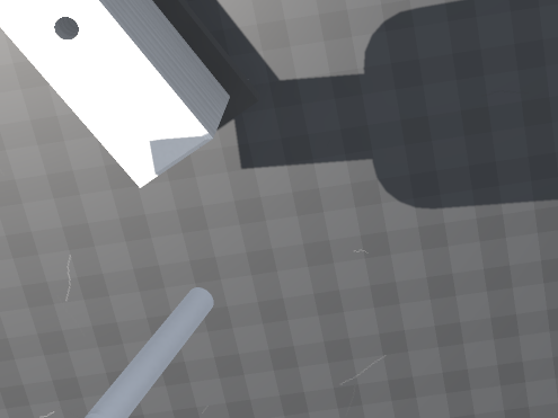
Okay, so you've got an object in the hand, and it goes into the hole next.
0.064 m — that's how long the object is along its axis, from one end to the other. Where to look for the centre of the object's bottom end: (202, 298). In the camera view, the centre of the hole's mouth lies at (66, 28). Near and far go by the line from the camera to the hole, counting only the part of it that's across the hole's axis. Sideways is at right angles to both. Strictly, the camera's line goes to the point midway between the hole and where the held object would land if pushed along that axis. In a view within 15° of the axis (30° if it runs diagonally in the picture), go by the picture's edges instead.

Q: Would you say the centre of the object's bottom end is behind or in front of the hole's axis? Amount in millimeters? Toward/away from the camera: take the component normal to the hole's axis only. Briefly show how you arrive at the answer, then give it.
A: Leading end at (202, 298), hole at (66, 28)
Gap along the axis ≈ 36.3 mm
Pushed straight in, it lands at (235, 189)
Its miss has a component of 56.6 px away from the viewer
Scale that way ≈ 4.8 px/mm
Offset = 56.6 / 4.8 = 11.8 mm
=> behind, 11.8 mm

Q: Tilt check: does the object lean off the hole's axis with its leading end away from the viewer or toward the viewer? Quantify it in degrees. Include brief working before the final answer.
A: Leading end at (202, 298)
20 mm back along its center line: (134, 383)
If it were straight, that would be at (175, 386)
The difference has a component of 21.0 px away from the viewer
At about 6.35 px/mm, that's 21.0 / 6.35 = 3.3 mm
Its back end leans asin(3.3 / 20) = 9° that way, so its leading end points toward the viewer
=> toward, 9°

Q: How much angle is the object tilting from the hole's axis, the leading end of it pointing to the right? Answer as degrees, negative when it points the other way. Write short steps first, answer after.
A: Leading end at (202, 298)
20 mm back along its center line: (134, 383)
If it were straight, that would be at (175, 386)
The difference has a component of 35.0 px to the left
At about 7.35 px/mm, that's 35.0 / 7.35 = 4.8 mm
Its back end leans asin(4.8 / 20) = 14° that way, so its leading end points to the right
=> 14

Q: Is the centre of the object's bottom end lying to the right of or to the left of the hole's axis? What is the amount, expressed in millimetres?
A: right, 43.0 mm

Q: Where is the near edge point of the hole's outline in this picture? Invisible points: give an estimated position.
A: (72, 18)

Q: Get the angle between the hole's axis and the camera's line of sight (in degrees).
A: 25°

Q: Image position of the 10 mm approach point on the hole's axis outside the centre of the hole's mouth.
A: (47, 45)

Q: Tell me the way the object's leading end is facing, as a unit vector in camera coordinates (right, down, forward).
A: [0.29, -0.29, 0.91]
